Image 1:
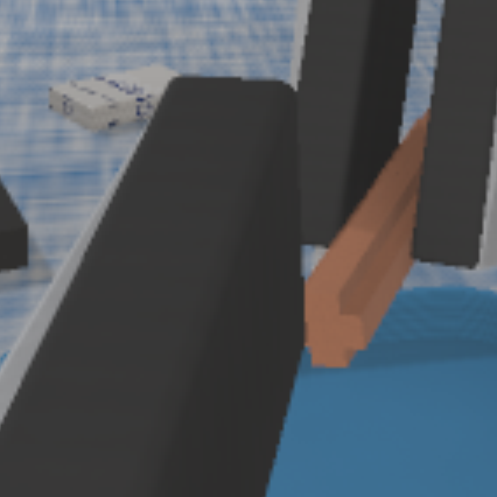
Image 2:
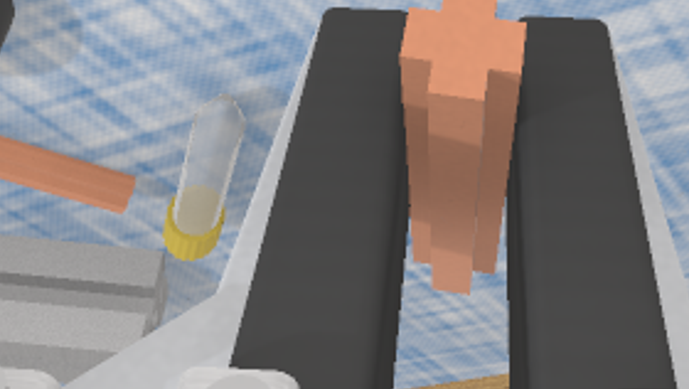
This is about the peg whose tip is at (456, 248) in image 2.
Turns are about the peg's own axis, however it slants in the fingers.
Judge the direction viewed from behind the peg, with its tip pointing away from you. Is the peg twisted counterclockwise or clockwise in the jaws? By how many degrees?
clockwise, 5.7 deg

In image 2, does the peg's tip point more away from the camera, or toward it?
away

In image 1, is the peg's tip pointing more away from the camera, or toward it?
toward

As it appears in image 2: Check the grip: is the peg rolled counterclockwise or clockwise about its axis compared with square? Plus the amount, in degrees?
clockwise, 5.7 deg

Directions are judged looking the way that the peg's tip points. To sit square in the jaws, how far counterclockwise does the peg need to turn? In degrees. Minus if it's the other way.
5.7
